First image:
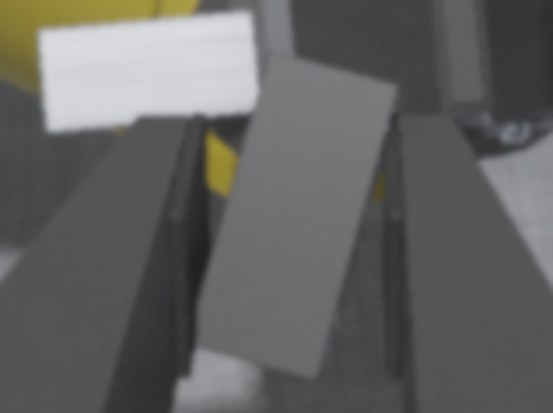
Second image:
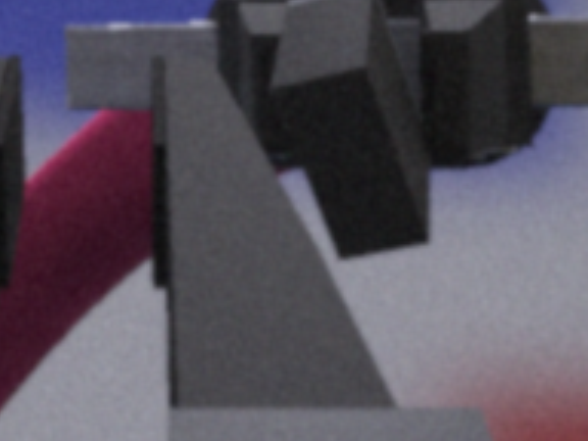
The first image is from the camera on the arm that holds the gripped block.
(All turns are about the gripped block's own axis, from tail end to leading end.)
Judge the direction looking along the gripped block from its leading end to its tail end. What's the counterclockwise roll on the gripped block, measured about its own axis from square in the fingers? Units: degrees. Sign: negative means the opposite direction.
+15.6
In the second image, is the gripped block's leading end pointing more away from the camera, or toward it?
toward
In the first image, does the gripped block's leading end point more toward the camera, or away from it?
away
